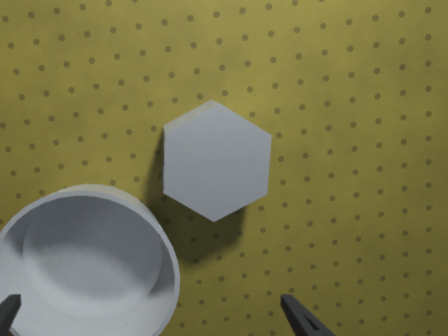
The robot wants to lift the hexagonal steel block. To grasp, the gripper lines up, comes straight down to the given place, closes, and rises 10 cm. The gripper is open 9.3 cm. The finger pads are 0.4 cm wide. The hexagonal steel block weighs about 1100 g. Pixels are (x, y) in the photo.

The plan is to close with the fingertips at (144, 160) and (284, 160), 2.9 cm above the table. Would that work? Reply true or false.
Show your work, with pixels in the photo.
Way in: clear.
The fingers overlap it by 0.8 cm from their tips.
Width at the pads: 6.7 cm
Once gripped, the pads press on it head-on.
Weight: about 1100 g
Center of mass: (212, 158), 0.1 cm horizontally from the middle of where it's gripped
The pads can hold that.
Answer: true
